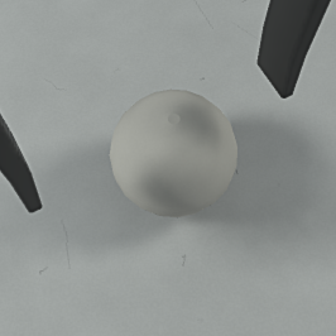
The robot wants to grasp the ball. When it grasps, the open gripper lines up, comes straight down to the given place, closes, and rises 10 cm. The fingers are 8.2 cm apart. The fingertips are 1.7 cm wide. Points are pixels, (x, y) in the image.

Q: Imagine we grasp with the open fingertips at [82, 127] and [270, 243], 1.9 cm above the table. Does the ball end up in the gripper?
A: Yes
